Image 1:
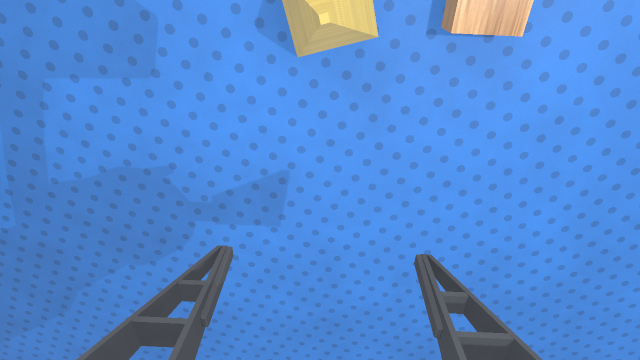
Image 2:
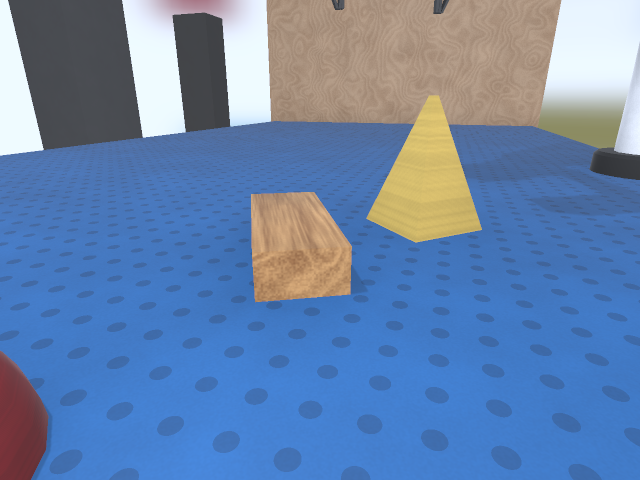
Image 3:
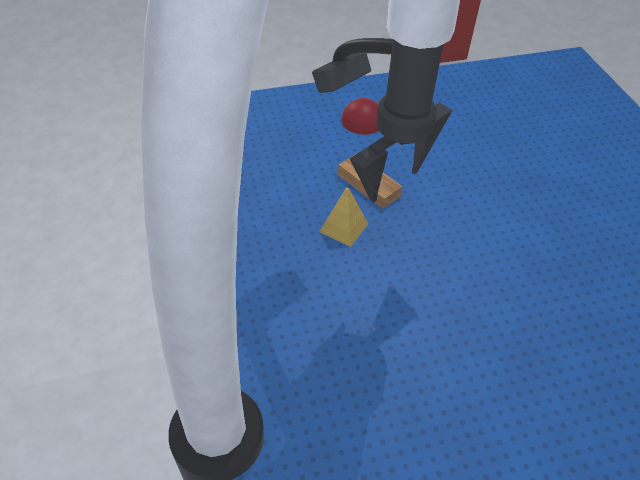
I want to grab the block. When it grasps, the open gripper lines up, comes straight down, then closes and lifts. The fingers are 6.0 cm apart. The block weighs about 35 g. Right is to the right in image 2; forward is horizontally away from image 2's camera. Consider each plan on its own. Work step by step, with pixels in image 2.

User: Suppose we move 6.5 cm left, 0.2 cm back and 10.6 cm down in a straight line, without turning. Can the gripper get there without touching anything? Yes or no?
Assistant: Path of the gripper's tip: (389, 11) to (290, 178)
Height above the table: 12.0 cm to 1.4 cm
Nothing is in the way.
Answer: Yes

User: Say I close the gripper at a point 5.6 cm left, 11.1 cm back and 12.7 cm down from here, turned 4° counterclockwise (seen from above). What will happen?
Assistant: Open fingertips: (229, 276) and (355, 263)
Their height above the table: -0.7 cm
Way in: a finger hits the table at (225, 262).
Answer: A finger hits the table on the way in.

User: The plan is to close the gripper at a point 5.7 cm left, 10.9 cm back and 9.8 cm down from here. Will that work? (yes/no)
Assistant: Open fingertips: (222, 212) and (355, 206)
Their height above the table: 2.1 cm
Way in: clear.
Between the pads: nothing. They close 0.2 cm short of it.
Answer: no

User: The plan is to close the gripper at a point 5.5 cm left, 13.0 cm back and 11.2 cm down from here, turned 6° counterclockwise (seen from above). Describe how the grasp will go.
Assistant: Open fingertips: (218, 261) and (360, 246)
Their height above the table: 0.8 cm
Way in: clear.
The fingers overlap it by 1.1 cm from their tips.
Width at the pads: 3.4 cm
Once gripped, the pads press on it about 5° from head-on.
Weight: about 35 g
Center of mass: (291, 234), 1.9 cm horizontally from the middle of where it's gripped
The pads can hold that.
Answer: It's held firmly, and lifts cleanly.

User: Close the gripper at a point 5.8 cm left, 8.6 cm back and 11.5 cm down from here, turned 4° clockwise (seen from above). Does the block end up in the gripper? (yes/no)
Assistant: Open fingertips: (234, 230) and (349, 226)
Their height above the table: 0.4 cm
Way in: clear.
The fingers overlap it by 1.5 cm from their tips.
Width at the pads: 3.4 cm
Once gripped, the pads press on it head-on.
Weight: about 35 g
Center of mass: (291, 234), 2.5 cm horizontally from the middle of where it's gripped
The pads can hold that.
Answer: yes
